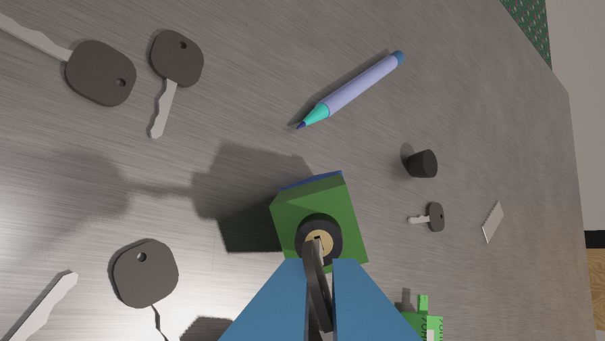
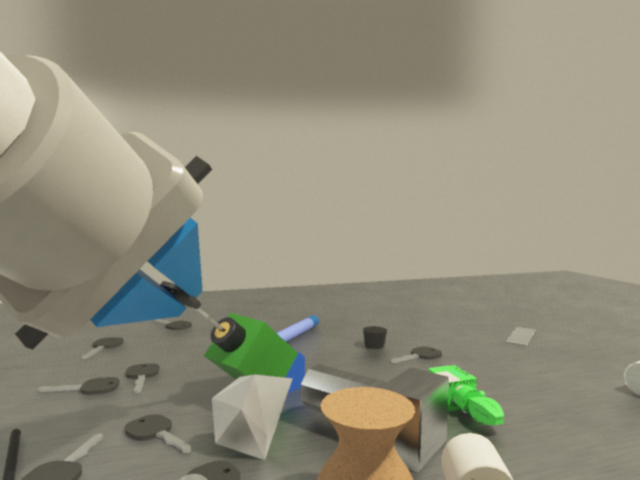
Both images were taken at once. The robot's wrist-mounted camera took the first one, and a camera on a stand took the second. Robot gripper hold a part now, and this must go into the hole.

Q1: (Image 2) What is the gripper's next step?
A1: It's lined up and straight, so guide it straight in.

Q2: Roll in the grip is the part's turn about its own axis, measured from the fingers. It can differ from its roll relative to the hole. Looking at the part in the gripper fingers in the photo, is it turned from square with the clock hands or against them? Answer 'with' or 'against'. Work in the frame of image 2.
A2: against

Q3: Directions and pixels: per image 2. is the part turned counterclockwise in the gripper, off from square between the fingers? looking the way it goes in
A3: yes

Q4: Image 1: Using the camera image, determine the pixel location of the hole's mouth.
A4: (318, 243)

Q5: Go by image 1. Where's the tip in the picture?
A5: (319, 243)

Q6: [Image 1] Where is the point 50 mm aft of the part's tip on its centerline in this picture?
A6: (318, 291)

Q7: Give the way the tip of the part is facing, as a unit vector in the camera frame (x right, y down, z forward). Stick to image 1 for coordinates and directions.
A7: [0.05, -0.10, 0.99]

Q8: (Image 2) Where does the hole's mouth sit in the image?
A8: (222, 329)

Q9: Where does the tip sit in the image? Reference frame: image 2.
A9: (222, 329)

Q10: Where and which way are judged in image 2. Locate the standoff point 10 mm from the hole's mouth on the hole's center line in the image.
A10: (213, 322)

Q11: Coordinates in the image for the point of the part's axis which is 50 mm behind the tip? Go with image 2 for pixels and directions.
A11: (174, 290)

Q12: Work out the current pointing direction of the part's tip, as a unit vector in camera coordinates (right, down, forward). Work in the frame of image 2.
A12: [0.47, 0.61, 0.64]

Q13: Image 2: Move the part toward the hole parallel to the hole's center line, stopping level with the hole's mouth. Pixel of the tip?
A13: (222, 329)

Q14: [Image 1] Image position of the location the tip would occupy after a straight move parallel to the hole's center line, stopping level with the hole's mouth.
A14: (319, 243)
